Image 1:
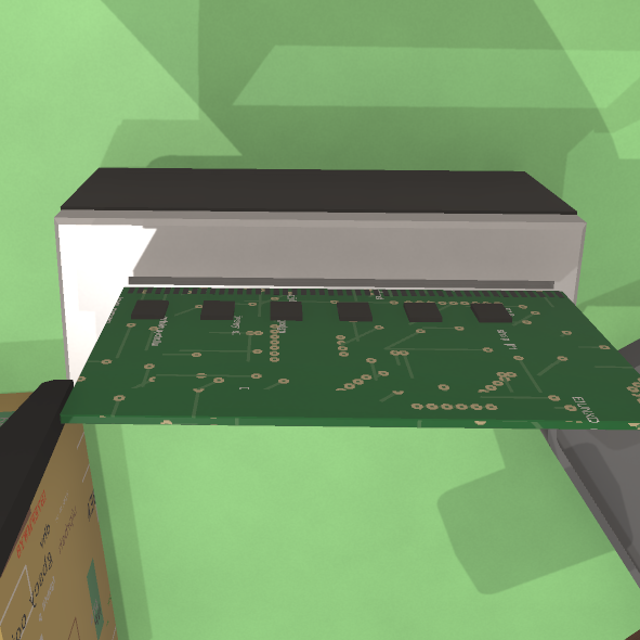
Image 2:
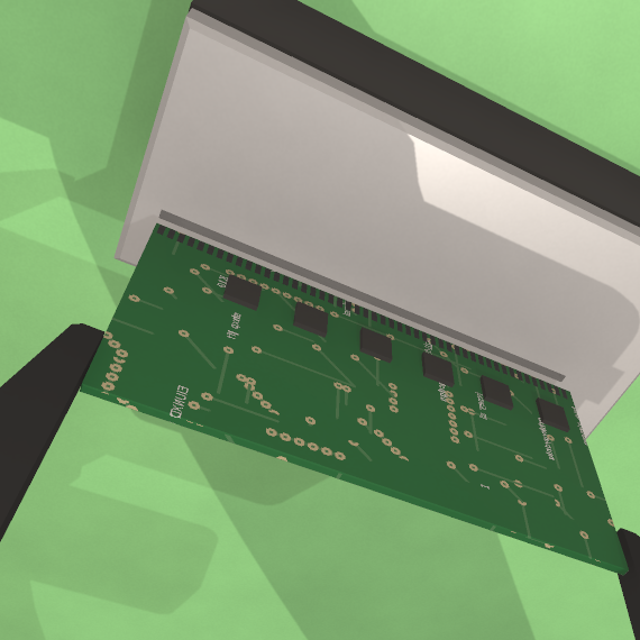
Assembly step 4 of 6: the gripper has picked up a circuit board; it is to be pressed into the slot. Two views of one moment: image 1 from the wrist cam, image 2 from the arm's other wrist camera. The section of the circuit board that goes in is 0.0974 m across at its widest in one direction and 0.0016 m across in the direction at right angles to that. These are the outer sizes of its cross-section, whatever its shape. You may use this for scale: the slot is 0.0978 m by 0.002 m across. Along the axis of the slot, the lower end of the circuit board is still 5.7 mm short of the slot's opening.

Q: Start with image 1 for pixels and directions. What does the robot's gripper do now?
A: It's lined up and straight, so push it straight in.
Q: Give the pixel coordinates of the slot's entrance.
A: (340, 282)
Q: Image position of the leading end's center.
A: (342, 291)
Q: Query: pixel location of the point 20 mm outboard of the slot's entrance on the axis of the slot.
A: (347, 318)
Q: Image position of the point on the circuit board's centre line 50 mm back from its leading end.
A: (367, 408)
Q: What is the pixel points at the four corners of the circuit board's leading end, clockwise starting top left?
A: (135, 286), (550, 290), (549, 297), (135, 293)
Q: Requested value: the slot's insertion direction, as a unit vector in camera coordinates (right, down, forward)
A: [0.02, -0.29, 0.96]
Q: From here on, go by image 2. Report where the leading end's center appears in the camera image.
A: (378, 316)
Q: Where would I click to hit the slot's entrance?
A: (377, 302)
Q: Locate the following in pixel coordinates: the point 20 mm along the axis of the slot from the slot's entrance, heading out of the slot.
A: (379, 353)
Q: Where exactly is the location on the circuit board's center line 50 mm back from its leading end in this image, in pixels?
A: (381, 472)
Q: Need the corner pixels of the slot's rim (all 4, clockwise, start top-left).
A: (171, 213), (558, 372), (553, 379), (169, 222)
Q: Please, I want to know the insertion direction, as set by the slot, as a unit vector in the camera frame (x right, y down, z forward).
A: [-0.02, -0.63, 0.77]
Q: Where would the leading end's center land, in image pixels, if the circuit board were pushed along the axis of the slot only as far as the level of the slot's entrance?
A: (377, 302)
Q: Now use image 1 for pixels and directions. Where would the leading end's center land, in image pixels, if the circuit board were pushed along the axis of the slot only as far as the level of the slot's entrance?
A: (340, 282)
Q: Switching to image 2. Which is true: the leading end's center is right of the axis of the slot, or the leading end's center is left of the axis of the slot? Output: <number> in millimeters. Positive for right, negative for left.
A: 0.0
